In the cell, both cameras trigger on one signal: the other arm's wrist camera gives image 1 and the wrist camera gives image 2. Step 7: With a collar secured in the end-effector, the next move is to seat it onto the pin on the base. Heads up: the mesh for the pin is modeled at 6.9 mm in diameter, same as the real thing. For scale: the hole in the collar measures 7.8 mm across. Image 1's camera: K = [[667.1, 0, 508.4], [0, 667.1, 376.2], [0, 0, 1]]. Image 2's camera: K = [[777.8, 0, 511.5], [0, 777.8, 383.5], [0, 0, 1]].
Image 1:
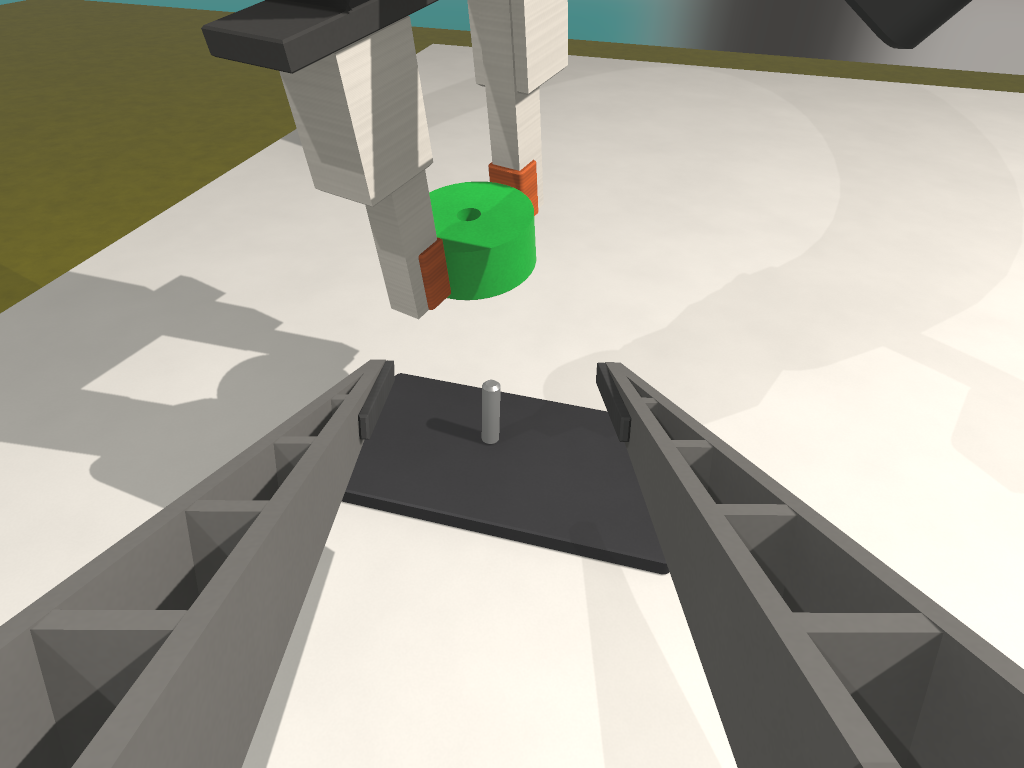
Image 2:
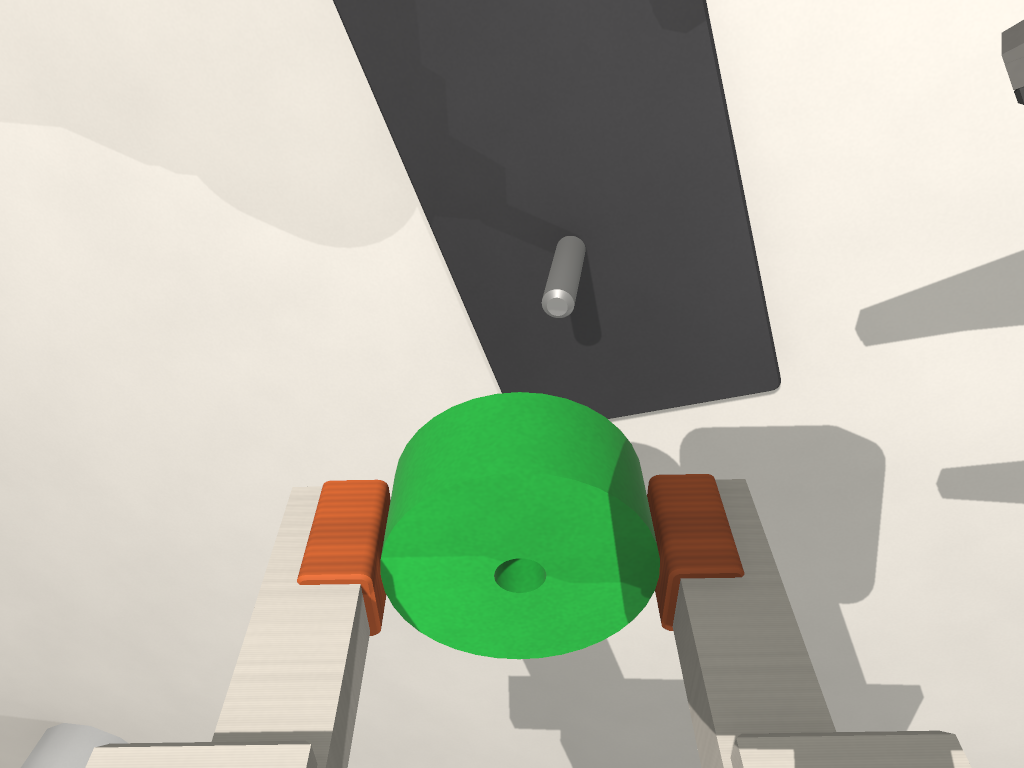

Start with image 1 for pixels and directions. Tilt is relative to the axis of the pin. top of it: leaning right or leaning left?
left

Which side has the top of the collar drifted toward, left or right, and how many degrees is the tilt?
Left, 6°

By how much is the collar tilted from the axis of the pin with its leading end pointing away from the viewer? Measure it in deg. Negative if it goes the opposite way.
8

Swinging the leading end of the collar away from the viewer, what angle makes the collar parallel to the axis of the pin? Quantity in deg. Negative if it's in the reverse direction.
-8

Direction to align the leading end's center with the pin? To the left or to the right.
Right

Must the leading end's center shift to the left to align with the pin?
No

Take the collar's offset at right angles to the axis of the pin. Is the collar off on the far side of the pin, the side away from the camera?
Yes

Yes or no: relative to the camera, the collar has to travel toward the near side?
Yes
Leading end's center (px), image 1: (474, 262)
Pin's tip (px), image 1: (491, 383)
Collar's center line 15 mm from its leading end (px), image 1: (469, 223)
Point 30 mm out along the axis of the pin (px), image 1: (492, 314)
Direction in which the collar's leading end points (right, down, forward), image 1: [0.07, 0.70, 0.71]
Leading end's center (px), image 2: (518, 490)
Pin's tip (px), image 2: (557, 306)
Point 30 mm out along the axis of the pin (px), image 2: (537, 390)
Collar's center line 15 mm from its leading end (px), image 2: (519, 559)
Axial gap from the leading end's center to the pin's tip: 47.4 mm
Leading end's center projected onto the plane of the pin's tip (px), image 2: (553, 339)
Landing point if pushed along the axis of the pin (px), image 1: (474, 374)
